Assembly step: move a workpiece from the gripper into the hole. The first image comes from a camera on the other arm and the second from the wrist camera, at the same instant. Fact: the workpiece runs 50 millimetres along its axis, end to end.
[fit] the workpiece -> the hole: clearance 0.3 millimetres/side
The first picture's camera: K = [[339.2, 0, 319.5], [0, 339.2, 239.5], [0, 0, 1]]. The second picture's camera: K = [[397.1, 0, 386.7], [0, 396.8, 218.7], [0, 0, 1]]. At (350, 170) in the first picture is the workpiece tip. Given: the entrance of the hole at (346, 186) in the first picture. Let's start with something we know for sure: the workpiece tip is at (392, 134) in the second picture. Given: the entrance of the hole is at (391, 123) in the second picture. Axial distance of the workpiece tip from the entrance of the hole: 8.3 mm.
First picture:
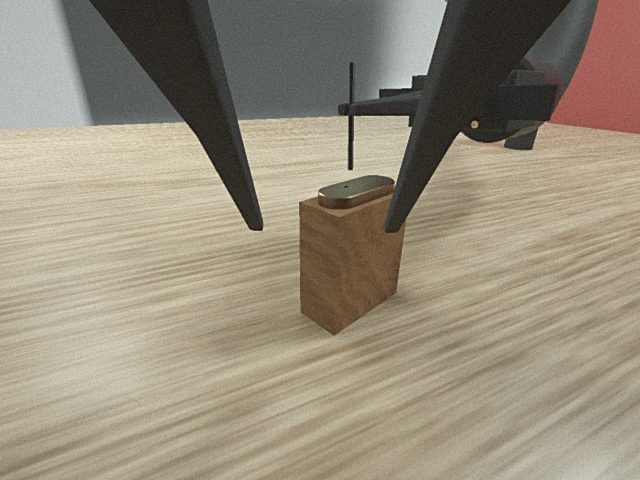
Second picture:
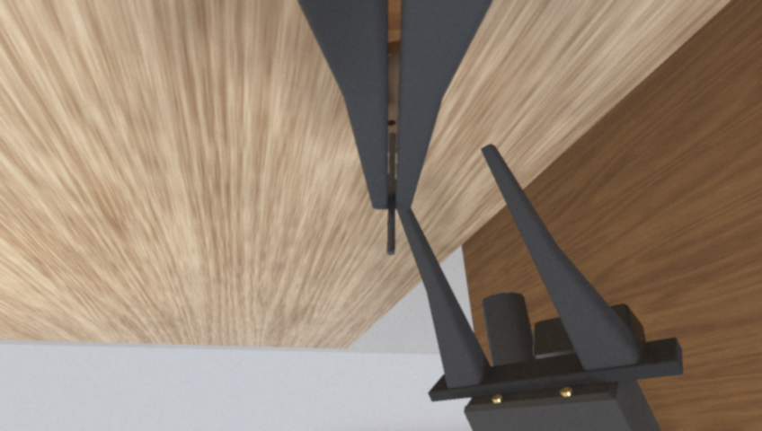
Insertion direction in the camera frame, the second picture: [-0.04, -0.87, 0.49]
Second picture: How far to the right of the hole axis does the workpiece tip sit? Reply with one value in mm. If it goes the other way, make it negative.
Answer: 0.1
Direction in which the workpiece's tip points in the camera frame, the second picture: [0.02, -0.87, 0.49]
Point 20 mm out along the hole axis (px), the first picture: (348, 148)
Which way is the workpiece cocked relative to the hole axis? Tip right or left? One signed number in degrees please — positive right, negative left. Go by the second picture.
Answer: 3
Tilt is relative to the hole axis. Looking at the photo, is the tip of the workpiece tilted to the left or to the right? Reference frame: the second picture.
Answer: To the right.
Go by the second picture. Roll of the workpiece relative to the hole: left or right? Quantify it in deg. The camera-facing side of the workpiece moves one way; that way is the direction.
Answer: Hard to tell from this view: somewhere between 32° left and 12° right. A closer look or another angle would help.
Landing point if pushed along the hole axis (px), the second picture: (391, 118)
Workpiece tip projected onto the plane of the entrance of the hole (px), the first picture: (349, 185)
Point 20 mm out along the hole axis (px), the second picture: (394, 163)
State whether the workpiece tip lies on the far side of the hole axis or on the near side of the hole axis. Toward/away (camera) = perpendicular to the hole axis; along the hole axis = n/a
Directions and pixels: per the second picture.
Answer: Near side
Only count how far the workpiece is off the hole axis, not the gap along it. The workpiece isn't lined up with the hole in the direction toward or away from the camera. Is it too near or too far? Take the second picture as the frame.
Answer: Too near
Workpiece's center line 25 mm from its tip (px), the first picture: (351, 119)
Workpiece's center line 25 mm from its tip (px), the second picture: (391, 188)
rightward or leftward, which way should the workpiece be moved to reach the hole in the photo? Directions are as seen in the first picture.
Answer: leftward
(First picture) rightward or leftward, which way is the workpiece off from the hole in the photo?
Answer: rightward
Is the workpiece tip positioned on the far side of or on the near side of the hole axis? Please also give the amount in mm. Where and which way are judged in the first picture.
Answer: 2.0 mm to the far side
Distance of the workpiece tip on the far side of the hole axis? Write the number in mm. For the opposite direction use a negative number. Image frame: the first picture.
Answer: 2.0
